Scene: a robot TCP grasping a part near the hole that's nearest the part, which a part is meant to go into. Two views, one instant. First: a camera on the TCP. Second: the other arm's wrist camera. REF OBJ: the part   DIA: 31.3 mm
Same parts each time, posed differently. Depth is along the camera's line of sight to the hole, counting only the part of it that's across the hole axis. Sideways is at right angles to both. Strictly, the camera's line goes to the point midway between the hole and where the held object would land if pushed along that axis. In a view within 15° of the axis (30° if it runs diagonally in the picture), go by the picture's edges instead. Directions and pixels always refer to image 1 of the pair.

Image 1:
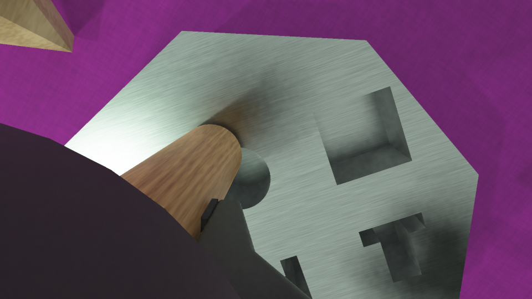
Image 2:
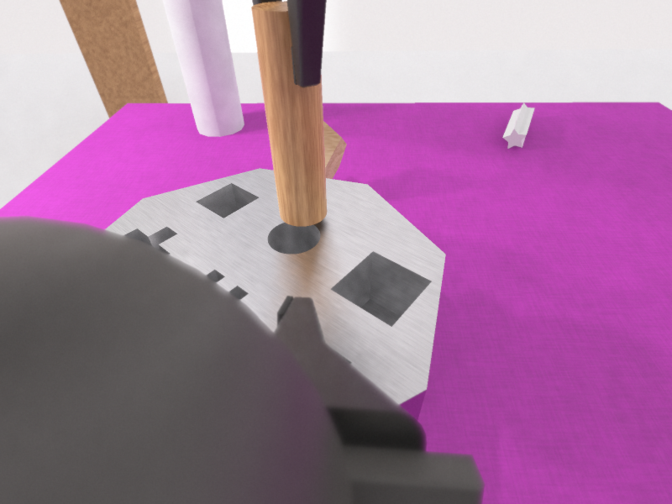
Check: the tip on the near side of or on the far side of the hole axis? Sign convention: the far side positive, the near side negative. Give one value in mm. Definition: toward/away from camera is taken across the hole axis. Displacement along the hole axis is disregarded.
-6.0
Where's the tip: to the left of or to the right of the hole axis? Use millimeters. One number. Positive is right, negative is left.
-18.1
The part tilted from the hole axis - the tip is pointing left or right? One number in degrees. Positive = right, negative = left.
1
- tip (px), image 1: x=210, y=155
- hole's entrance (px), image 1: x=238, y=178

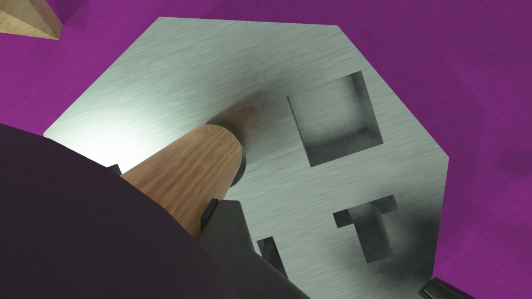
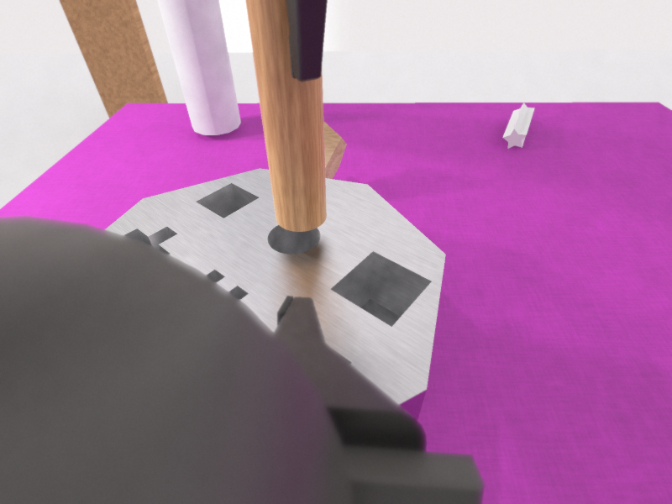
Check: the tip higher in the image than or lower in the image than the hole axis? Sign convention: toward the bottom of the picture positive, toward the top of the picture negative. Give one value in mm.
-6.2
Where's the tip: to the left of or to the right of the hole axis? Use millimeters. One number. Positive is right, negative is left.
0.3
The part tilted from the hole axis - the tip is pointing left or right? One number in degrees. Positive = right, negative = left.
0
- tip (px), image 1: x=210, y=155
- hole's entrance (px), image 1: x=215, y=160

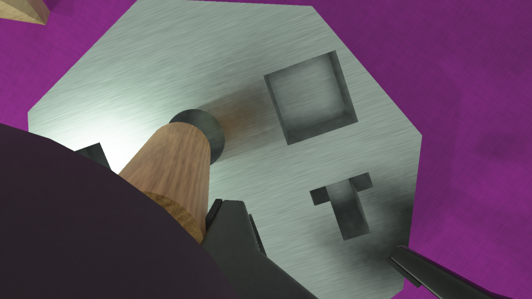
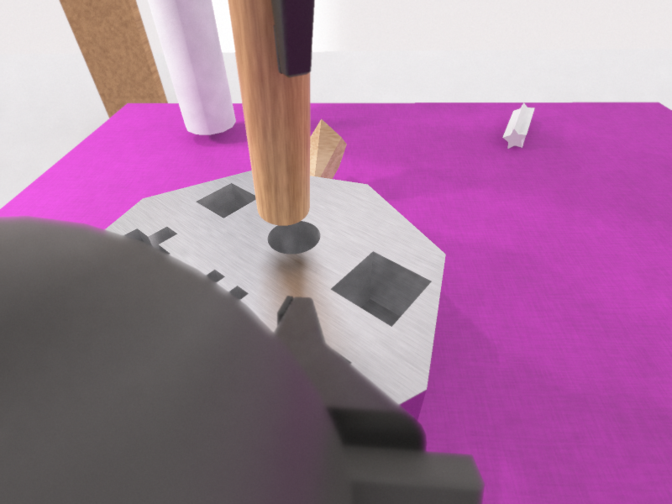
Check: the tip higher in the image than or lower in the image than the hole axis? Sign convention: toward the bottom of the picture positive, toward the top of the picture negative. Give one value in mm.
3.2
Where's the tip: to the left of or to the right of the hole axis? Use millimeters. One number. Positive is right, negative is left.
-3.0
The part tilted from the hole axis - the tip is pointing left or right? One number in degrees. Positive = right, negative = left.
-10
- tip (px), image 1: x=179, y=152
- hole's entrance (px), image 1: x=194, y=139
